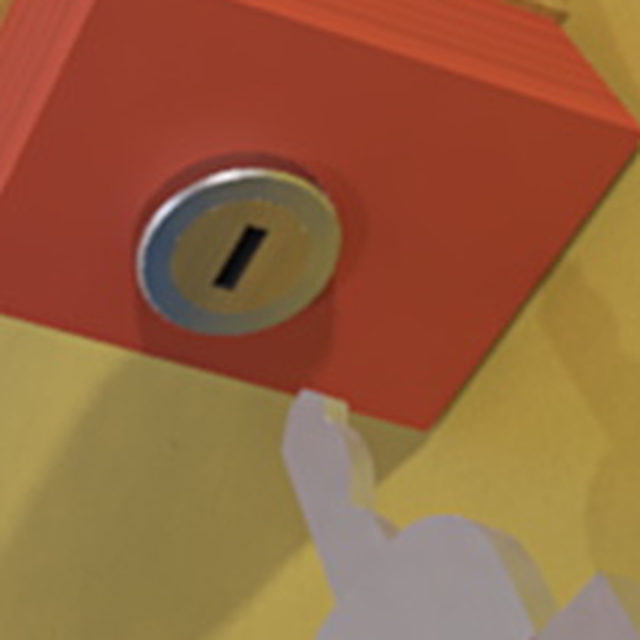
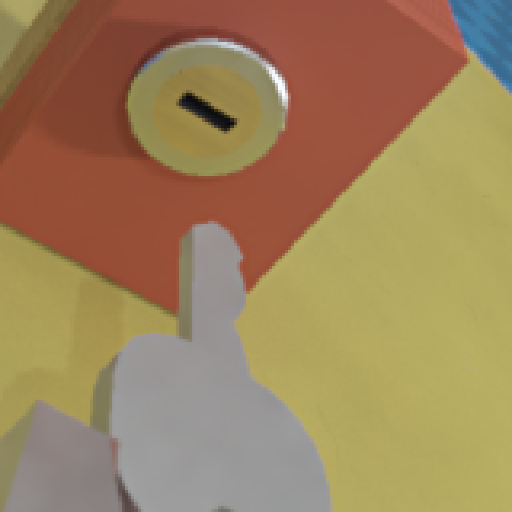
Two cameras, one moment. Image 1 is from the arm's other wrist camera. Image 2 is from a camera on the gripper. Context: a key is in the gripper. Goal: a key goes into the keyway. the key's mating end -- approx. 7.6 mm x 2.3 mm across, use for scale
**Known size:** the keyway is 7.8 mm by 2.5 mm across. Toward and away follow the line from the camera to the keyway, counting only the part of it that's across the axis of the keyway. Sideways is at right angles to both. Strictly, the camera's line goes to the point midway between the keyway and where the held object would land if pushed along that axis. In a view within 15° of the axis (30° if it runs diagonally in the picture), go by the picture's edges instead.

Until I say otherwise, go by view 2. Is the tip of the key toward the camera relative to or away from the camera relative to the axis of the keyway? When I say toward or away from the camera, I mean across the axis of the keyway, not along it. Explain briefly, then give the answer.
View 2: leading end at (215, 233), keyway at (207, 112)
View 1: leading end at (307, 402), keyway at (239, 258)
Let g be the gap along the axis, d the offset away from view 2's camera, and s the offset to the right in view 2
s ≈ 0.9 mm
In view 2 it looks 13.2 mm out along the axis: 0.52 g + 0.86 d - 0.01 s = 13.2
In view 1 it looks 1.0 mm across the axis (right is positive): 0.99 d + 0.14 s = 1.0
Solving: g = 23.9 mm, d = 0.9 mm
=> away

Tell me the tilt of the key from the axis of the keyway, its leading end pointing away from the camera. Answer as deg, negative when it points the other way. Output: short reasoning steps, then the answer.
Leading end at (215, 233)
30 mm back along its center line: (216, 436)
If it were straight, that would be at (216, 436)
The difference has a component of 0.0 px away from the camera
At about 7.61 px/mm, that's 0.0 / 7.61 = 0.0 mm
Its rear end leans asin(0.0 / 30) = 0° that way
=> 0

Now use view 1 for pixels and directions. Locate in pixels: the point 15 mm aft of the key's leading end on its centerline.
(354, 520)

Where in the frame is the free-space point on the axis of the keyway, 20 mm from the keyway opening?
(287, 383)

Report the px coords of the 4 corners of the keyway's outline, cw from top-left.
(247, 223), (269, 230), (232, 291), (210, 285)

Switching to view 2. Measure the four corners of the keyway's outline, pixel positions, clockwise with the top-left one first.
(187, 89), (238, 121), (226, 134), (175, 103)

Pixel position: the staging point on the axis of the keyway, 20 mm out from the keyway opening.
(206, 205)

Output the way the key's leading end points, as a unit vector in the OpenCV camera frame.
[0.00, -0.68, 0.73]

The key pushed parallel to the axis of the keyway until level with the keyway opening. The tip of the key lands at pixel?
(214, 118)

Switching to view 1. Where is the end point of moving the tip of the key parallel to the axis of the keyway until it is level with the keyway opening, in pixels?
(247, 248)

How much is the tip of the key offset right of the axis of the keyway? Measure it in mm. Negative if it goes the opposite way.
1.0

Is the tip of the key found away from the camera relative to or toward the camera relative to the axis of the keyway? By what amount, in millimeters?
0.8 mm toward
